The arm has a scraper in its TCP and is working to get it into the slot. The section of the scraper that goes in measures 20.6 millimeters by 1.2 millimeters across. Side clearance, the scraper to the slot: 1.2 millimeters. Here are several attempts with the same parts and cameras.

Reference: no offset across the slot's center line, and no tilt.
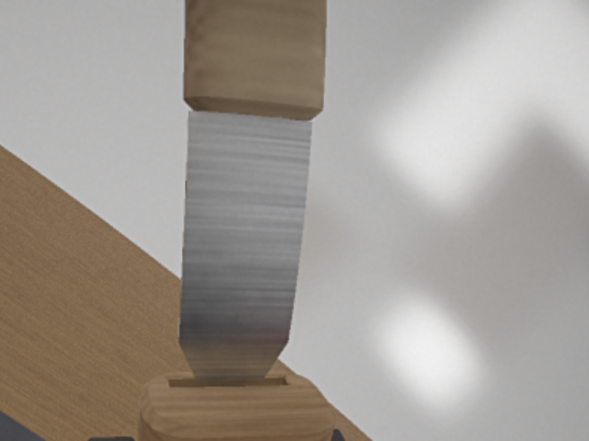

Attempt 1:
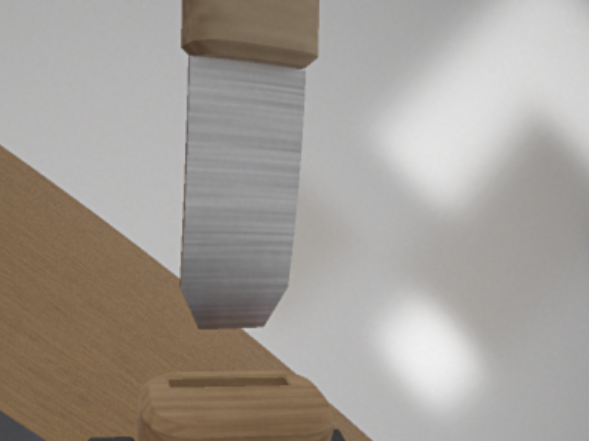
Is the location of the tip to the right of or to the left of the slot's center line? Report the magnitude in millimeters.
1 mm left
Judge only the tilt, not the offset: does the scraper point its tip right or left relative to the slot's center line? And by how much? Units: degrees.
0.0°
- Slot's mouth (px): [229, 381]

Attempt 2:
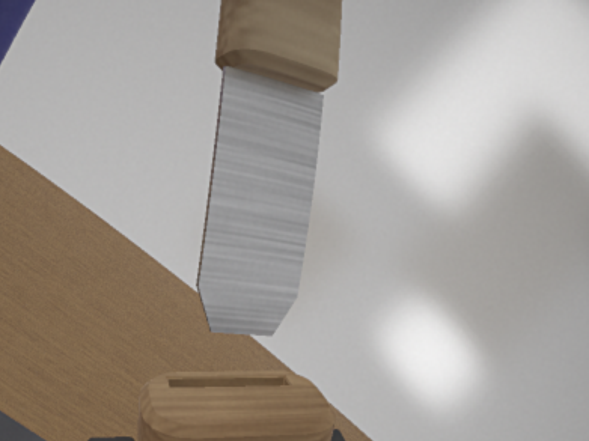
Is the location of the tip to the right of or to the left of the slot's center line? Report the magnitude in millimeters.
1 mm right
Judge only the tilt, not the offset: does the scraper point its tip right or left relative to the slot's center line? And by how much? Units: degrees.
3.3° left
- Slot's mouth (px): [229, 381]

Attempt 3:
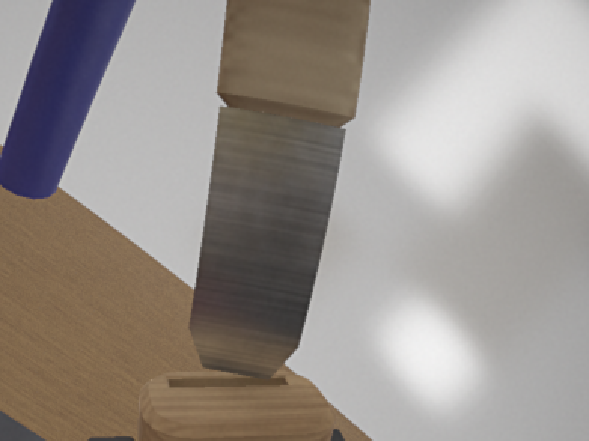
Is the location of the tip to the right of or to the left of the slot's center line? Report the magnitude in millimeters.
1 mm right
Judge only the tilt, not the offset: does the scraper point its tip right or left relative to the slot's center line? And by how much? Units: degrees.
4.9° left
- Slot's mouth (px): [229, 381]

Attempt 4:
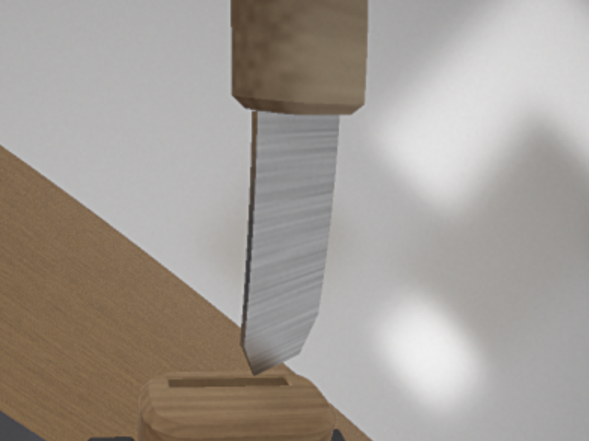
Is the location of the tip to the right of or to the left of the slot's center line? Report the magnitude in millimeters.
9 mm right
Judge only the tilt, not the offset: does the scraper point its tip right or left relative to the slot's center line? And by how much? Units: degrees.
1.1° right
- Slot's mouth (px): [229, 381]
